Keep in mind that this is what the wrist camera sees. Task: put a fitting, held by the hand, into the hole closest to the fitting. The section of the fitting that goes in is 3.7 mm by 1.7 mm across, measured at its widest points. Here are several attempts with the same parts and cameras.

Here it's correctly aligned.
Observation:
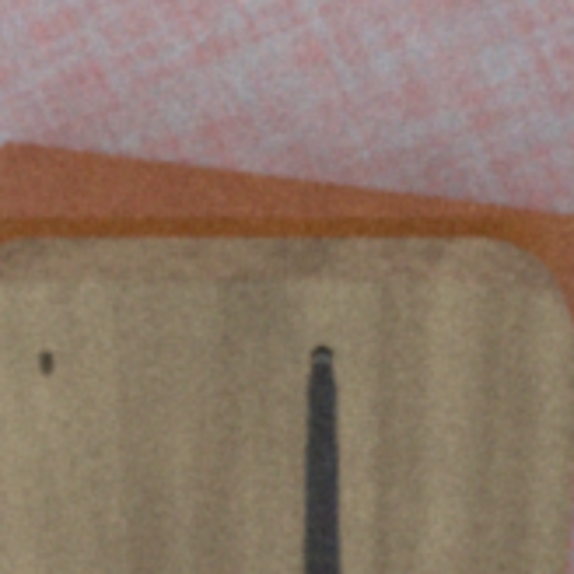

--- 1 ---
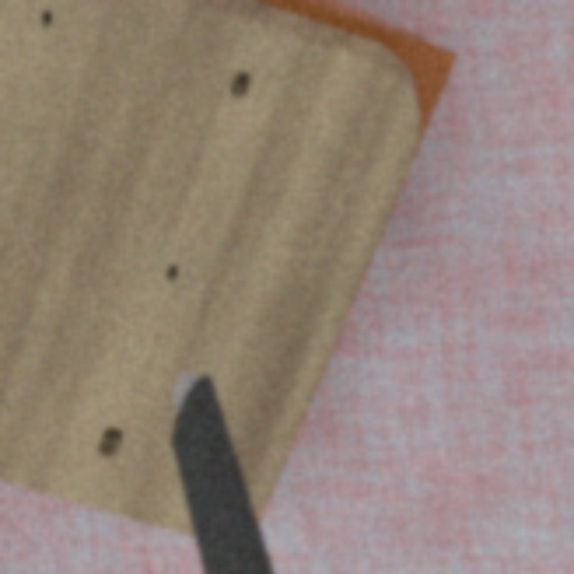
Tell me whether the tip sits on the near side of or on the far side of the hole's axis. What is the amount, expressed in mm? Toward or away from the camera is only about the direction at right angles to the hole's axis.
far side, 9.4 mm

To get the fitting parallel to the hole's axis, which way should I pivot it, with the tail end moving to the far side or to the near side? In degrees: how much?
far side, 3.8 degrees

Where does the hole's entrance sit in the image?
[240, 85]

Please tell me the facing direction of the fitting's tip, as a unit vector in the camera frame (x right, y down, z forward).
[-0.23, -0.35, 0.91]

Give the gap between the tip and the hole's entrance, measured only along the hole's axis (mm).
64.4 mm
